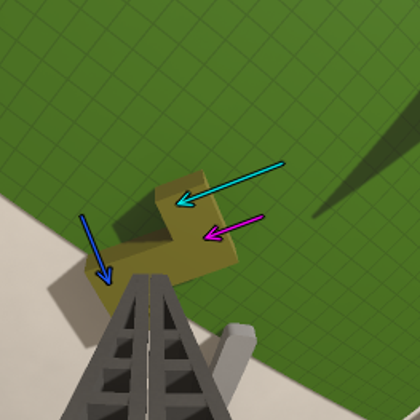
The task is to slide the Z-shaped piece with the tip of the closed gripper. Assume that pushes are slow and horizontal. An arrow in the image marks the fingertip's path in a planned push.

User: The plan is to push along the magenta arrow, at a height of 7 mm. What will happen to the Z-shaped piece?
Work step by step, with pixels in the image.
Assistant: The push goes from (262, 216) to (206, 237).
In the image, it goes mostly left.
The center of mass is at (160, 259).
The push's line passes through the center of mass.
Pushing left, through the center of mass, slides it with almost no turn.
Answer: It slides along with almost no turn.
